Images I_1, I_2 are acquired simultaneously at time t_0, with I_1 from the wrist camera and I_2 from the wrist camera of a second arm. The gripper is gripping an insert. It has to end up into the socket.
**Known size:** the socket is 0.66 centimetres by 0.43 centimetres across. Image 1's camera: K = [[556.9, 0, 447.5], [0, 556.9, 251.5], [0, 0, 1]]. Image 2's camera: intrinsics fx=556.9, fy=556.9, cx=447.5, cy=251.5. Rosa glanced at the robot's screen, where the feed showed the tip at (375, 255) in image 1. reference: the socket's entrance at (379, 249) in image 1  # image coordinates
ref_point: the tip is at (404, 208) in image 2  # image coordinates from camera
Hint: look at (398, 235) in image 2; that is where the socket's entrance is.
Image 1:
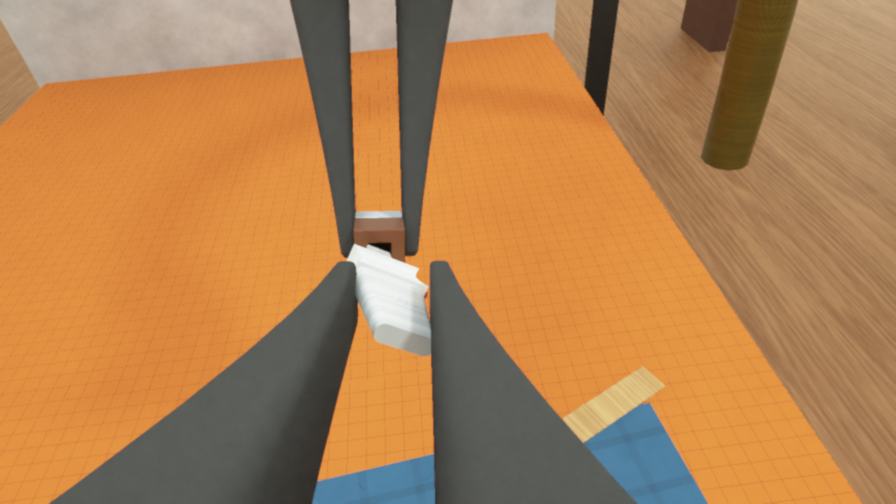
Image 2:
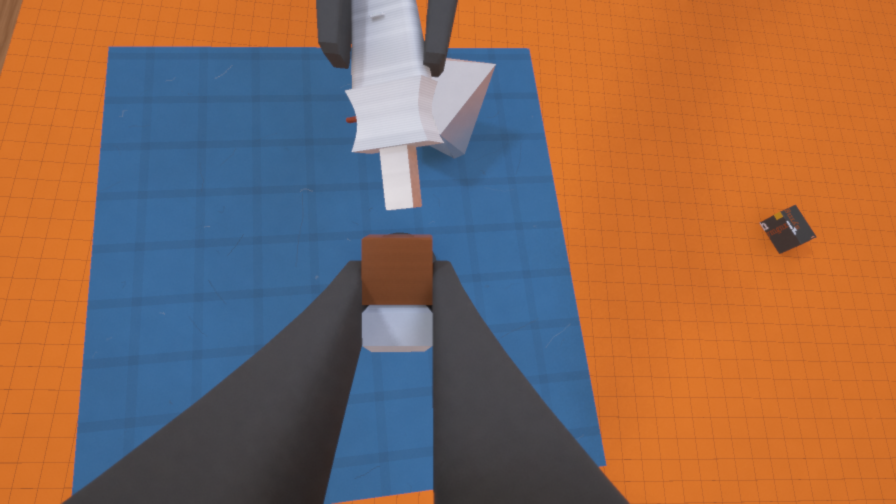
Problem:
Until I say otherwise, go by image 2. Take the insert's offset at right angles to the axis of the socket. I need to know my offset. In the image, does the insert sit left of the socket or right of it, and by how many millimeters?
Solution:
Right of it, 1.2 mm
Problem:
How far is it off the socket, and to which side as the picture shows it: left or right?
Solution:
1.2 mm to the right
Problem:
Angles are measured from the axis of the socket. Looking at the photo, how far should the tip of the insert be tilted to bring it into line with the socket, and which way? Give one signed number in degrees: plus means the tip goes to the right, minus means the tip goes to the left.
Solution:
-6°
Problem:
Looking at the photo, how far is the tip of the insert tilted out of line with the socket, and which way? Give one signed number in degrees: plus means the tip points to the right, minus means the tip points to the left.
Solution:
6°
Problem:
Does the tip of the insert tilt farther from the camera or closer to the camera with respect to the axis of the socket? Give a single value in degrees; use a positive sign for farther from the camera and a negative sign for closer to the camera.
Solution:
-1
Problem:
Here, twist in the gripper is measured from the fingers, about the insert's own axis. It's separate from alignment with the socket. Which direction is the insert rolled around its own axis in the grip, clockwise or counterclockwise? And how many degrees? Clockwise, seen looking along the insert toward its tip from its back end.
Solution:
clockwise, 25°
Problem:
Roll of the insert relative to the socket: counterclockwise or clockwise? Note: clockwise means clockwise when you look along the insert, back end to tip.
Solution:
clockwise
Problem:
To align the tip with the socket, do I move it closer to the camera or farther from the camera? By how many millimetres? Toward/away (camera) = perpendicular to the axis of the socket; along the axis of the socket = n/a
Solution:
farther, 0.4 mm
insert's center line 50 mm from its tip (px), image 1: (403, 334)
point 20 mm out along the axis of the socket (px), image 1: (380, 273)
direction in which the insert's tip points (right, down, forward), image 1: [-0.23, -0.30, 0.93]
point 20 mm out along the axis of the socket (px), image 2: (398, 140)
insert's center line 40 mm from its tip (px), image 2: (383, 14)
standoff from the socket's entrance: 5.9 mm
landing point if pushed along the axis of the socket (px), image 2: (404, 236)
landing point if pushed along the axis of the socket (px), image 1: (375, 248)
